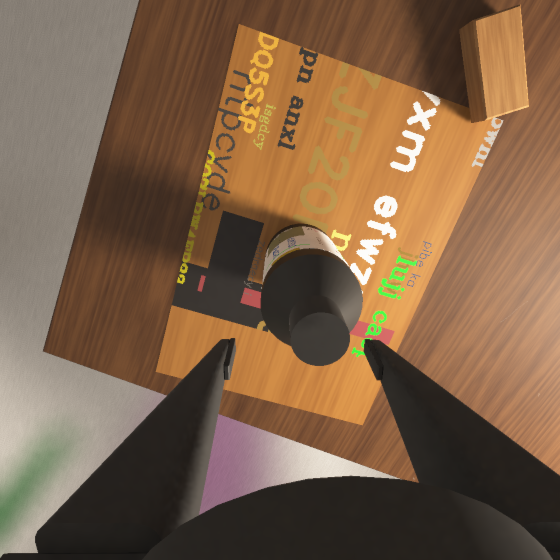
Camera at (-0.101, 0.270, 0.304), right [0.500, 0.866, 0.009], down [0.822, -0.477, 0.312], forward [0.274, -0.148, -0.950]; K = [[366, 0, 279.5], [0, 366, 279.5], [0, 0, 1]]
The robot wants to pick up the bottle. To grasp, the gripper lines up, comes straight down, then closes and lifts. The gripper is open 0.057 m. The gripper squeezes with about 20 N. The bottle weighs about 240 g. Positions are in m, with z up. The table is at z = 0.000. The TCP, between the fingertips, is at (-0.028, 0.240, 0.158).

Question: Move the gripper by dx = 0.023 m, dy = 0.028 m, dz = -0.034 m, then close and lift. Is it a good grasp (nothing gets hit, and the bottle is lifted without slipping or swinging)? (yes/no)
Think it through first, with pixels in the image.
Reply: Open fingertips: (308, 323) and (413, 323)
Their height above the table: 0.124 m
Way in: a finger hits the bottle at (311, 351).
Answer: no
